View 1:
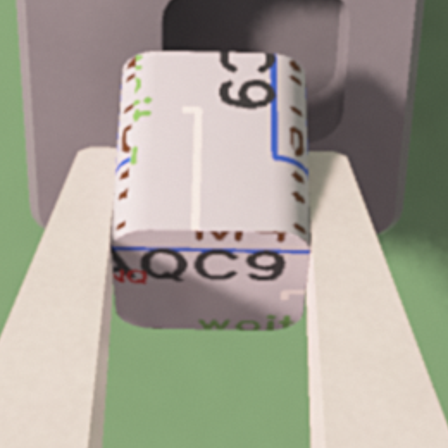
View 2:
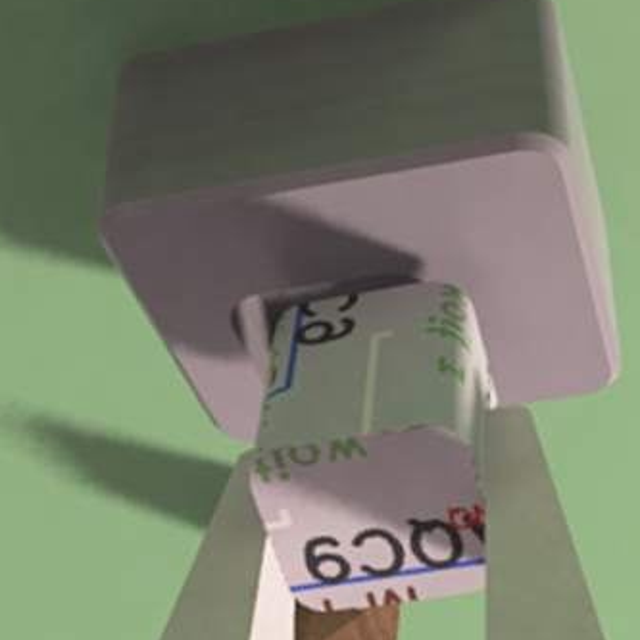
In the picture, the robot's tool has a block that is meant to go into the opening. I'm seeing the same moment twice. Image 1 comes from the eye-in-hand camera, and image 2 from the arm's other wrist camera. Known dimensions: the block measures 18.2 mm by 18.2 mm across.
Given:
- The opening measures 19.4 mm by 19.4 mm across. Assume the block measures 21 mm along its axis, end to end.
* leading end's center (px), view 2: [388, 373]
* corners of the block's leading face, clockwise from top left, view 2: [265, 309], [464, 274], [505, 434], [318, 464]
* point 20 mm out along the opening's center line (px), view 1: [261, 181]
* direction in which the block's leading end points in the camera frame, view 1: [0.02, -0.78, 0.63]
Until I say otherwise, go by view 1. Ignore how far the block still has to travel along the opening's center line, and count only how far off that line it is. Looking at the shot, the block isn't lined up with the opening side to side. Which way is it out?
Left
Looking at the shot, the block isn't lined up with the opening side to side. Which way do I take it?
Right
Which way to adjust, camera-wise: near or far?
Near.
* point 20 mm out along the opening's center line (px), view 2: [346, 530]
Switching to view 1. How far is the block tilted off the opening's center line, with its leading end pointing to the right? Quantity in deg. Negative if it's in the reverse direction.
2.3
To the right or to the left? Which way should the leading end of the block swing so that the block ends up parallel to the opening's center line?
left
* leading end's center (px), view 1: [213, 108]
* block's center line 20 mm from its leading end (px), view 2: [376, 518]
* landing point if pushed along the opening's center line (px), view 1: [212, 81]
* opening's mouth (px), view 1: [254, 67]
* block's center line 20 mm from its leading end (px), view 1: [210, 277]
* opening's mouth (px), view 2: [347, 345]
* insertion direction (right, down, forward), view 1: [-0.01, -0.53, 0.85]
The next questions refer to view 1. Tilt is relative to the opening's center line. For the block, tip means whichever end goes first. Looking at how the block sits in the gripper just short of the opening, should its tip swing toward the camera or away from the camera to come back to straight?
Its tip should swing 18.9° away from the camera.
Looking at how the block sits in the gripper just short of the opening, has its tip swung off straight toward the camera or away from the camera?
Its tip has swung 18.9° toward the camera.
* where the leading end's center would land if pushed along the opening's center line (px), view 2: [387, 327]
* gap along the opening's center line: 5.2 mm
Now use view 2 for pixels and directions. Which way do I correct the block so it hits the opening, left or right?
left
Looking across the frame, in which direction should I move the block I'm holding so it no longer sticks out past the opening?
To the left.
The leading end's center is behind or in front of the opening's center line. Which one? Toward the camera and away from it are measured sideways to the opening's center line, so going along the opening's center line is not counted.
in front
